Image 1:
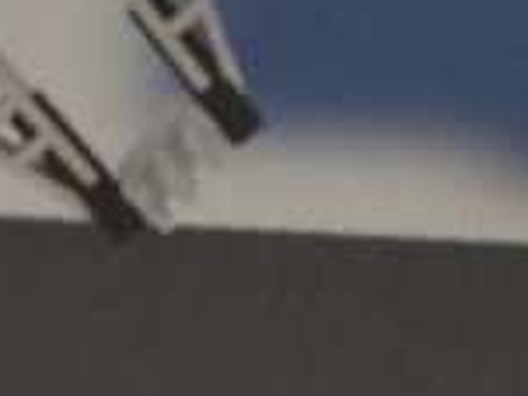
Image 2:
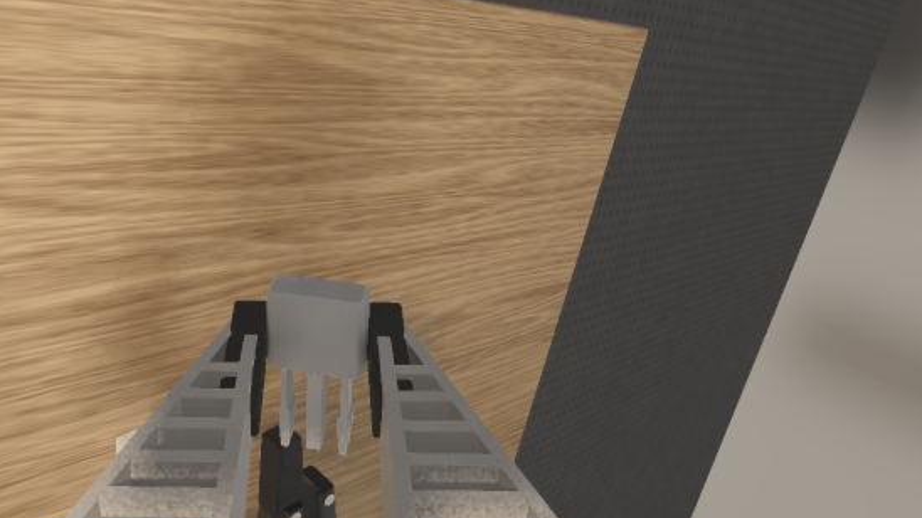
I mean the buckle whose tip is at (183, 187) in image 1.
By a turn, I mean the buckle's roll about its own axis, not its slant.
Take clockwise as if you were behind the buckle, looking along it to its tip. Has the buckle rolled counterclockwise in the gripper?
No

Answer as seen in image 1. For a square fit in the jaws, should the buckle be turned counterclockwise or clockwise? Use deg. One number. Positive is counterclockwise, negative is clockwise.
-11

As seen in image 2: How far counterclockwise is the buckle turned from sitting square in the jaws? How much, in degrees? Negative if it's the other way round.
-11
